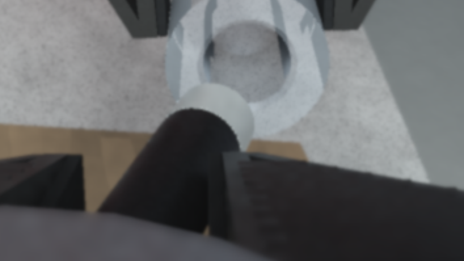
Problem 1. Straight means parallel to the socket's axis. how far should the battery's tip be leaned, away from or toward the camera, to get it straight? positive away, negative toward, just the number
-4°
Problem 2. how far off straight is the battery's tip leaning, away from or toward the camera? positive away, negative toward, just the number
+4°
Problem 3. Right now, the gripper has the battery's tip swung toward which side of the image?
Right
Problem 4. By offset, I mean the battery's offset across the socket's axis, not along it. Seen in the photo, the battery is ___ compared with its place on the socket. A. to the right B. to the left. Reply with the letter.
B
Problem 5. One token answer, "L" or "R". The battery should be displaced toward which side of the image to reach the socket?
R
